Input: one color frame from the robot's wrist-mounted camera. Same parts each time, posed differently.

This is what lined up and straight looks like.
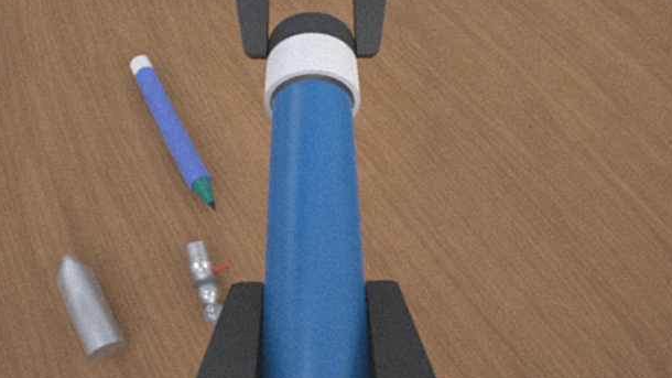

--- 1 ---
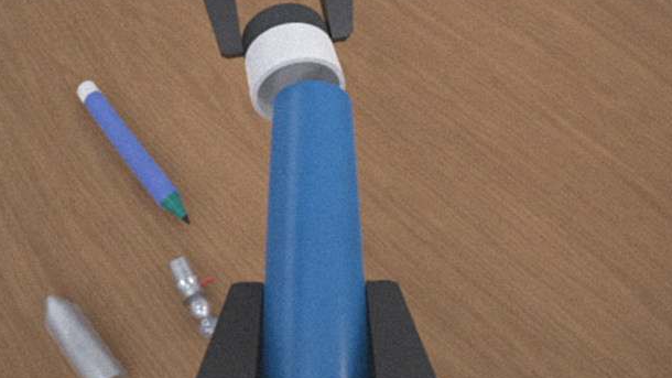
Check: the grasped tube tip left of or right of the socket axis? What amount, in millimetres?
2.3 mm right

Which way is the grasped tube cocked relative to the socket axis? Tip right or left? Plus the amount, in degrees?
11 deg right
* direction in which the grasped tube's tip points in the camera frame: [-0.01, -0.76, 0.65]

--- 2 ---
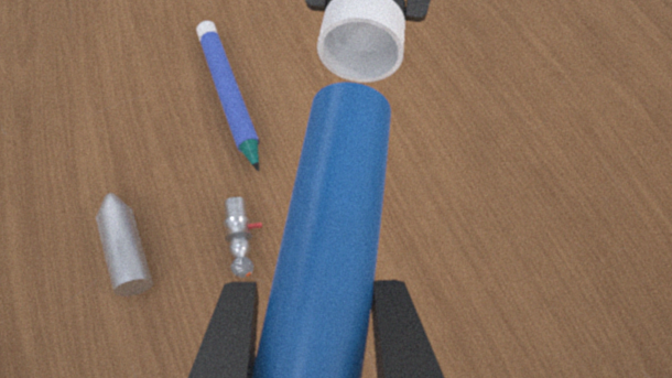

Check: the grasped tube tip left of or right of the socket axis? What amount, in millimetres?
0.0 mm

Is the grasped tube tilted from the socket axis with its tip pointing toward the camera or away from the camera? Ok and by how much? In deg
0 deg

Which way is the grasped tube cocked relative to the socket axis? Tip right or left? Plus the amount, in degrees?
0 deg
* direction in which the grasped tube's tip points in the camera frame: [0.16, -0.75, 0.64]

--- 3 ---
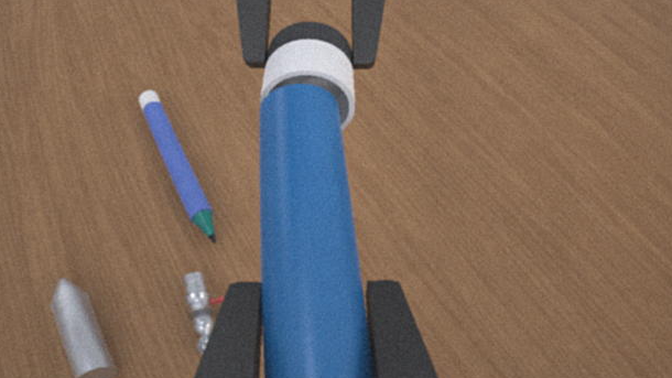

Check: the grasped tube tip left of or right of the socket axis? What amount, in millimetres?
2.1 mm left

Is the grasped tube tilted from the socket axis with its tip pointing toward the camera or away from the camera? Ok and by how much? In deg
5 deg toward

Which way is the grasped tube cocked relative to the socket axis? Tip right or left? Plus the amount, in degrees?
6 deg left
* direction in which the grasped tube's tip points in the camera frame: [-0.07, -0.74, 0.67]

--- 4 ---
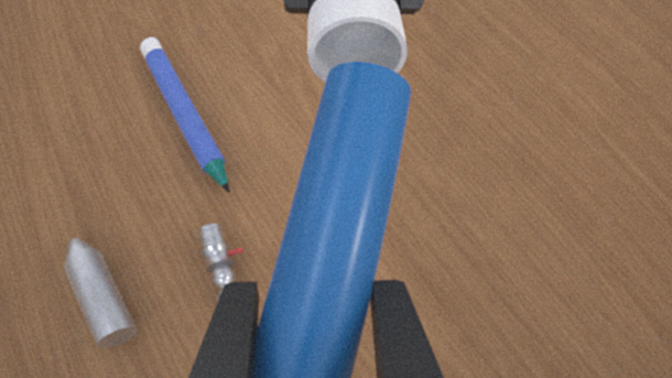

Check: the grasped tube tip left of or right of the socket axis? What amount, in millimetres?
1.8 mm right

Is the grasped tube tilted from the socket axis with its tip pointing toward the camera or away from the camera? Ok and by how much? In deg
11 deg toward

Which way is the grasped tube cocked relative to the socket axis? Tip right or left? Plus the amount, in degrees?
16 deg right
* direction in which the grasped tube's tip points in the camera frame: [0.24, -0.87, 0.44]

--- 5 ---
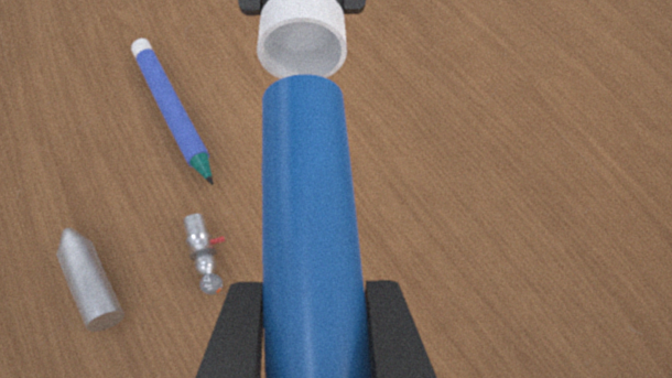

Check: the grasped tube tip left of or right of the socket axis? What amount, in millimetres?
0.3 mm right

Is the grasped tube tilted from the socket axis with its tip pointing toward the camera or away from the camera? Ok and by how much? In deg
3 deg toward

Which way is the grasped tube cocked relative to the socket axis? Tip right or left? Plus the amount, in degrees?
3 deg left
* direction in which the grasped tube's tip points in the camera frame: [-0.05, -0.80, 0.60]

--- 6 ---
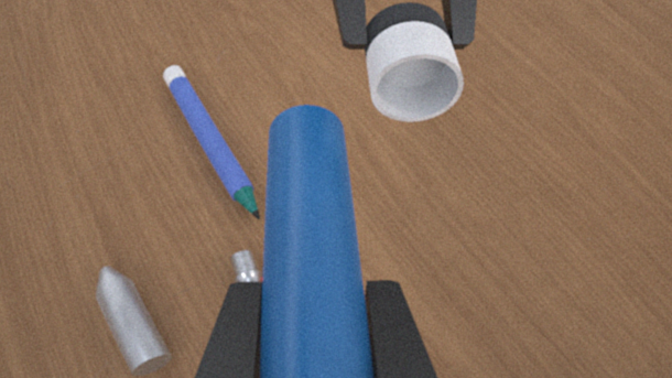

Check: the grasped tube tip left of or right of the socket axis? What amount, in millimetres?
31.1 mm left

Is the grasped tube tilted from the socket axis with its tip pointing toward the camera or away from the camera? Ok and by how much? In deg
9 deg away

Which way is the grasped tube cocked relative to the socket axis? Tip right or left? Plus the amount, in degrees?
2 deg left
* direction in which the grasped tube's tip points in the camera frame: [-0.04, -0.61, 0.79]

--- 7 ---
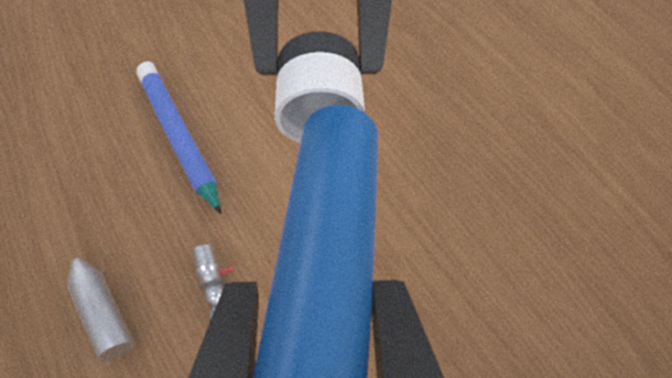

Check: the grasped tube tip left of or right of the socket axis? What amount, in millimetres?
5.4 mm right

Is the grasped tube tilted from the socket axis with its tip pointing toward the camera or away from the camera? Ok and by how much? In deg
12 deg away

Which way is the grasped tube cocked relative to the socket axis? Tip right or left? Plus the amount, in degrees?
7 deg right
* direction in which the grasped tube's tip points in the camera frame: [0.12, -0.61, 0.78]
